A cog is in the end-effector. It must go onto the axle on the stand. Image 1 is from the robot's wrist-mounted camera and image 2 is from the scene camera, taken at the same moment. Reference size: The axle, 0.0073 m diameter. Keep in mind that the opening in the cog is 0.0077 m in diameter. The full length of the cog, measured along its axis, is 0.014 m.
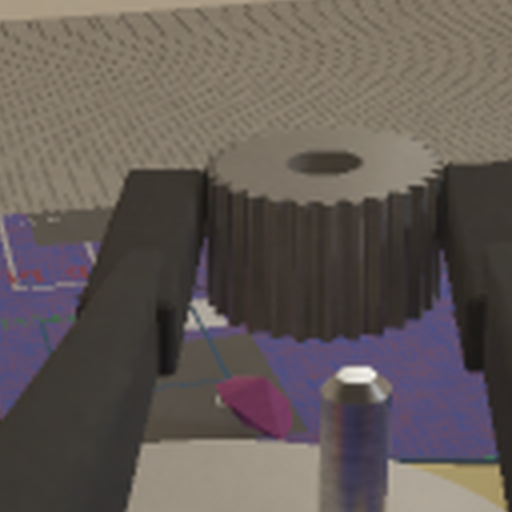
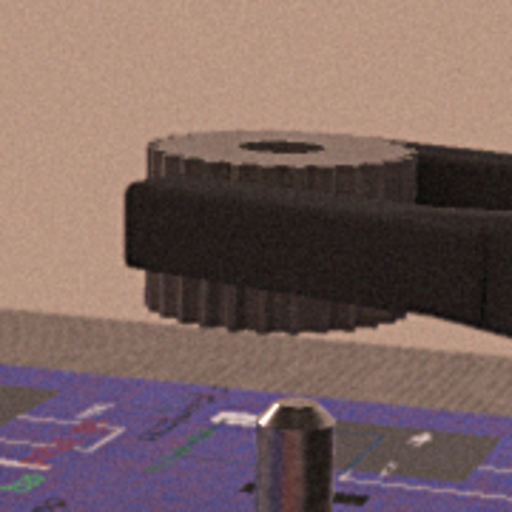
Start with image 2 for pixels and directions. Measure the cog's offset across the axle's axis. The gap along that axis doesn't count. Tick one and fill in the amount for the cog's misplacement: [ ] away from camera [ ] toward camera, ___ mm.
Toward camera, 3 mm
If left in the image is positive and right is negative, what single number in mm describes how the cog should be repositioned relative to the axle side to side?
-2 mm
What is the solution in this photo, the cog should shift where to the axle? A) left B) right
B
